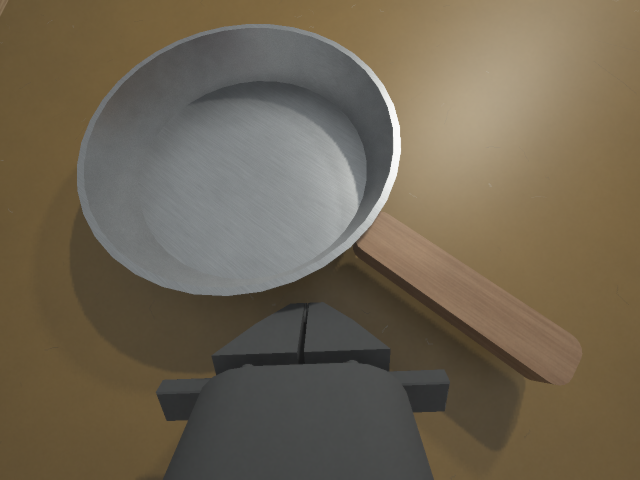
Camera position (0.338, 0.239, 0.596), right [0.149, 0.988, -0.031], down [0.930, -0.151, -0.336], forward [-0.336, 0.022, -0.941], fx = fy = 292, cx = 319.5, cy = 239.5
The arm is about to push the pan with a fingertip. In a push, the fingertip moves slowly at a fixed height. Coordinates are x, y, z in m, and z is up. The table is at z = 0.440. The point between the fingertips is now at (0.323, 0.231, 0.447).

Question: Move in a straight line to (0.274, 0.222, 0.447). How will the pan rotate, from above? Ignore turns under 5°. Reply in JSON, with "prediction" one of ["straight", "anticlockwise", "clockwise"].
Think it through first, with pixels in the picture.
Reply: The push goes from (308, 314) to (280, 226).
In the picture, it goes mostly up.
The center of mass is at (258, 167).
The push's line passes through the center of mass.
Pushing up, through the center of mass, slides it with almost no turn.
Answer: {"prediction": "straight"}
